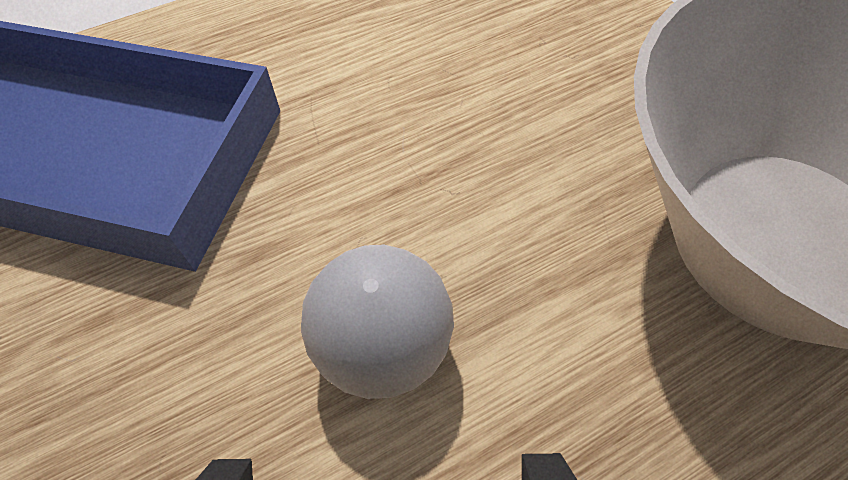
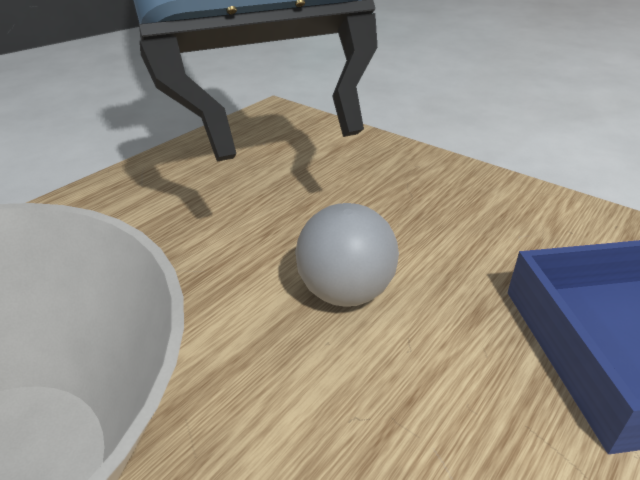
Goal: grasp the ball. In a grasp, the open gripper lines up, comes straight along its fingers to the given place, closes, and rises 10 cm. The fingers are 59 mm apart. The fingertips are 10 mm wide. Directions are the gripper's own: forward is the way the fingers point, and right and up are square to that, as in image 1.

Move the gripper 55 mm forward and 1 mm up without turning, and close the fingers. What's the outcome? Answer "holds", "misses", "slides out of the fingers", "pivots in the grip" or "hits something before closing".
slides out of the fingers

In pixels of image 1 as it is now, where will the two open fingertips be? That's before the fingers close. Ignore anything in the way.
[306, 378] and [493, 374]

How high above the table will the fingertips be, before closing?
16 mm
